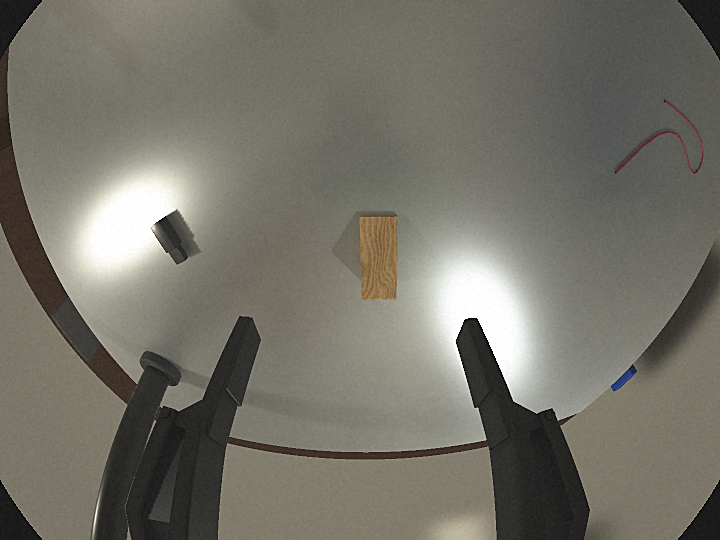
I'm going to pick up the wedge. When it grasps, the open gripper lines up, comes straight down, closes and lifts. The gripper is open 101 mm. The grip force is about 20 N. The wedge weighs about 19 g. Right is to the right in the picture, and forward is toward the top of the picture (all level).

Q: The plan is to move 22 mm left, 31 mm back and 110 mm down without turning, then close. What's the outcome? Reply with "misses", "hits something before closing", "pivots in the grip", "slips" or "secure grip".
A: hits something before closing
